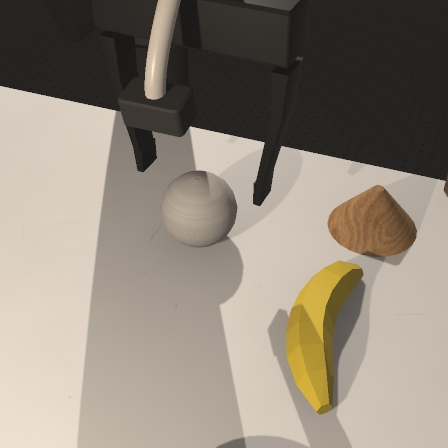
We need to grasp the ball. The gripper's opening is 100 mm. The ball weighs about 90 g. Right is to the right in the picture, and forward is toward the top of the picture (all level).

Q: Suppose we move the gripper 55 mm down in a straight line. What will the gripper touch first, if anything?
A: Nothing
